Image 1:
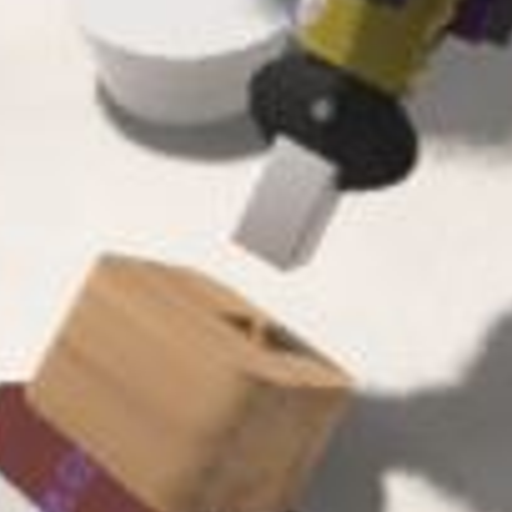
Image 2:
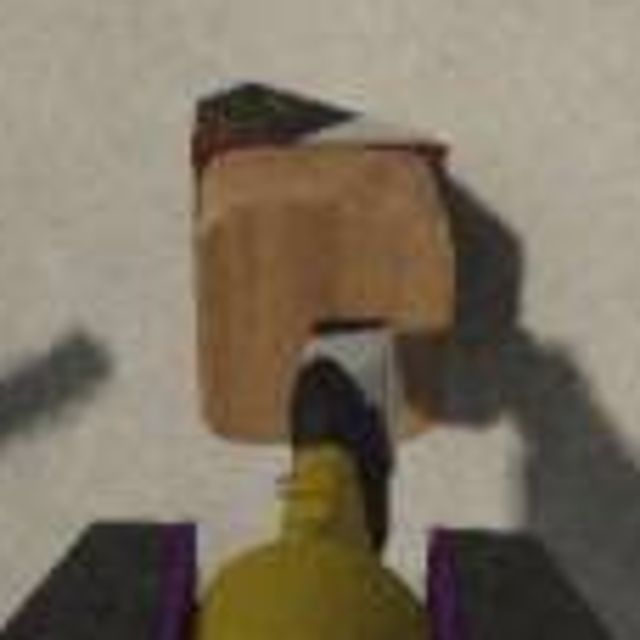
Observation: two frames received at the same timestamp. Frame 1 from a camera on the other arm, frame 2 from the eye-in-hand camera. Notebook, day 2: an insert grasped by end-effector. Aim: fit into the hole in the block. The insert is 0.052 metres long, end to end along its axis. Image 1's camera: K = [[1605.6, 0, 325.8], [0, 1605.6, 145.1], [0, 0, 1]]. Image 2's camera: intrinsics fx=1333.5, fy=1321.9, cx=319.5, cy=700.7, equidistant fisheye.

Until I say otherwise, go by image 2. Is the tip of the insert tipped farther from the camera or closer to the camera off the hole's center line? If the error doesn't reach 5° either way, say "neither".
neither
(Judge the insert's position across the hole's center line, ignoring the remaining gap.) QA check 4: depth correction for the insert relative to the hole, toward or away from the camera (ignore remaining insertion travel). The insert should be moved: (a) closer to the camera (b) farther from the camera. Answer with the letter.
b
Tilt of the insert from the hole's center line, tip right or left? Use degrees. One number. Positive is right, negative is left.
8
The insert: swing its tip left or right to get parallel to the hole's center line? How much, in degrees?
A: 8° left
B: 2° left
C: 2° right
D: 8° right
A
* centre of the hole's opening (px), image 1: [261, 333]
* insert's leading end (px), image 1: [269, 252]
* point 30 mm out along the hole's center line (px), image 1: [386, 110]
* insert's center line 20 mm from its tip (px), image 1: [341, 101]
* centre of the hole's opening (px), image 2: [355, 355]
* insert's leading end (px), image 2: [356, 366]
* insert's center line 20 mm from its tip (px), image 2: [339, 486]
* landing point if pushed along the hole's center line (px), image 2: [351, 323]
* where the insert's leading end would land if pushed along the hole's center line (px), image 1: [234, 315]
